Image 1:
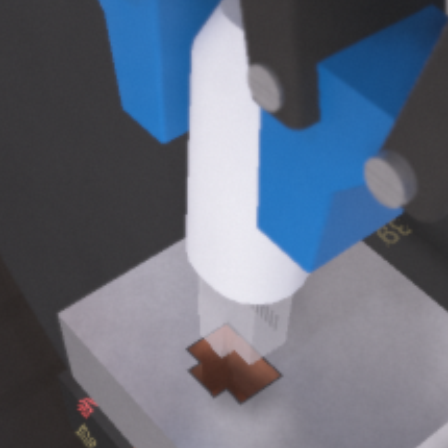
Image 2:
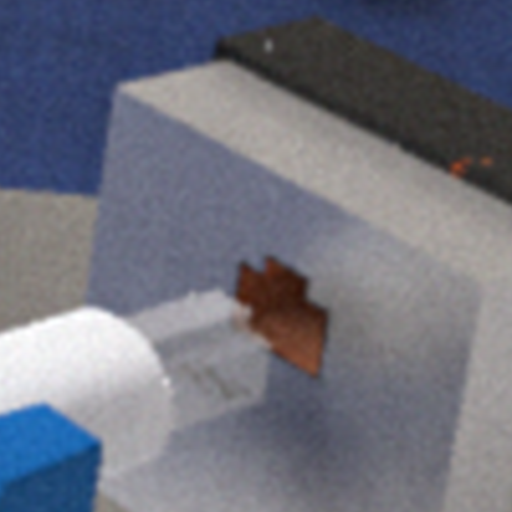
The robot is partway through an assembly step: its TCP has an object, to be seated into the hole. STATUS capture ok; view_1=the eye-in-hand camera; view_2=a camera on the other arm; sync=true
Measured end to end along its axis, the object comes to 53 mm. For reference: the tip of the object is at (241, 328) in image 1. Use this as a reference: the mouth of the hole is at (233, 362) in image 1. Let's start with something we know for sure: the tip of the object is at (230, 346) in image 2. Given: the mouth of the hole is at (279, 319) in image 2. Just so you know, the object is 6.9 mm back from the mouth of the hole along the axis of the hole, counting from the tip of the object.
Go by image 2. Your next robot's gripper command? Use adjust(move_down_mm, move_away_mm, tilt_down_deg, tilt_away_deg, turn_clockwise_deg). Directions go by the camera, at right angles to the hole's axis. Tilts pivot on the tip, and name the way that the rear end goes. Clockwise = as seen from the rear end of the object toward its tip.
adjust(-1.2, -0.9, -1, -4, 0)
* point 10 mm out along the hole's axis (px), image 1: (232, 320)
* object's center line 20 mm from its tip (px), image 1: (250, 231)
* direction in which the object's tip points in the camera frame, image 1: [-0.07, 0.65, 0.76]
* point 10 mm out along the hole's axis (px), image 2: (210, 340)
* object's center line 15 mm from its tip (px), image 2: (119, 383)
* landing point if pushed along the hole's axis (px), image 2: (277, 332)
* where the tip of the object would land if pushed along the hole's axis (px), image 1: (241, 357)
